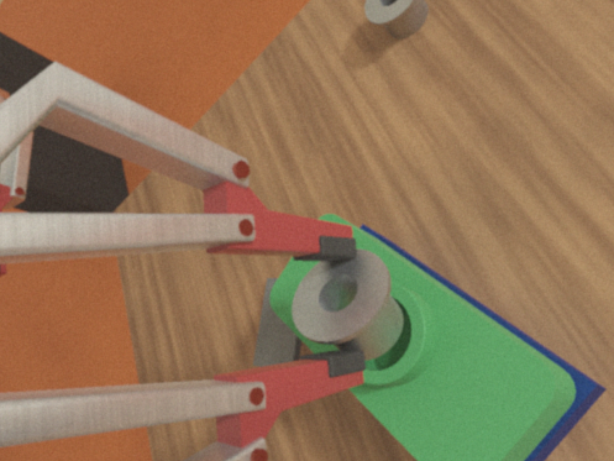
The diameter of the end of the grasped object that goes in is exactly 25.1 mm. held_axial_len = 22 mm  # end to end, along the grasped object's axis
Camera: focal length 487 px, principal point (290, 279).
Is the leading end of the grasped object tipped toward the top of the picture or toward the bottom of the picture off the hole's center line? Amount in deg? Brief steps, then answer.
Leading end at (368, 327)
20 mm back along its center line: (341, 296)
If it were straight, that would be at (336, 317)
The difference has a component of 21.9 px toward the top of the picture
At about 3.19 px/mm, that's 21.9 / 3.19 = 6.9 mm
Its rear end leans asin(6.9 / 20) = 20° that way, so its leading end points toward the bottom of the picture
Final answer: down, 20°
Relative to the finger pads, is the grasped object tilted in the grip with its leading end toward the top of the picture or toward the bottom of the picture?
down
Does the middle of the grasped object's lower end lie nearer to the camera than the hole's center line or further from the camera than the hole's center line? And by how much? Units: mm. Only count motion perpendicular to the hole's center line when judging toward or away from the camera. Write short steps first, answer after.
Leading end at (368, 327), hole at (375, 331)
Gap along the axis ≈ 12.2 mm
Pushed straight in, it lands at (385, 332)
Its miss has a component of 9.7 px nearer to the camera
Scale that way ≈ 2.44 px/mm
Offset = 9.7 / 2.44 = 4.0 mm
Final answer: nearer, 4.0 mm
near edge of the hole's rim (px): (410, 341)
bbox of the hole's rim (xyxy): [342, 293, 411, 370]
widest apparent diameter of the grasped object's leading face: 73 px
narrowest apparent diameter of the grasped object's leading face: 57 px
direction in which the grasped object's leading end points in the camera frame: [0.53, 0.54, 0.65]
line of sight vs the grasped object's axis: 39°
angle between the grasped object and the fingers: 34°
